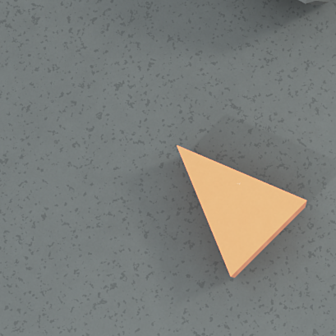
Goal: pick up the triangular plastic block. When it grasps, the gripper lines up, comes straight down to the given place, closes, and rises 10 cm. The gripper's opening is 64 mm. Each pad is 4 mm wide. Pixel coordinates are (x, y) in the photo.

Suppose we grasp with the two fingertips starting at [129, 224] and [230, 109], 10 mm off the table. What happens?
It's held firmly, and lifts cleanly.
